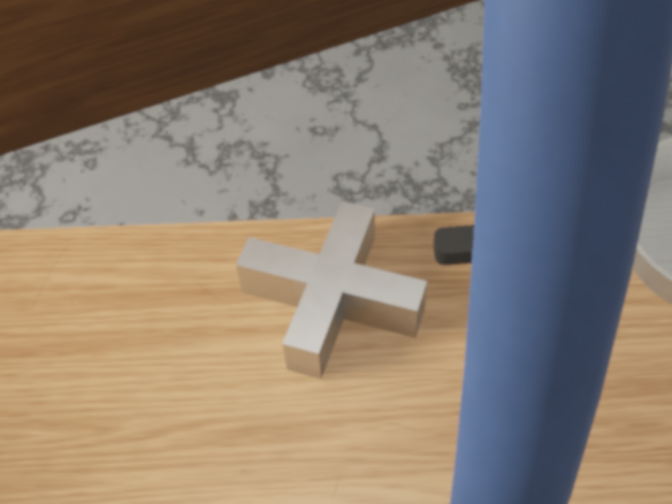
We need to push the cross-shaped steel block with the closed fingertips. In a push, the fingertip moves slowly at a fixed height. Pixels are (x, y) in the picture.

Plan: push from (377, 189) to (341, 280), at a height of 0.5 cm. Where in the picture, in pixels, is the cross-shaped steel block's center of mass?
(331, 287)

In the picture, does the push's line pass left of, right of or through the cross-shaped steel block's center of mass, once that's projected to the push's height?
Through it

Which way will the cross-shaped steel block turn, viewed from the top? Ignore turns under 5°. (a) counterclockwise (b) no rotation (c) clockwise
b
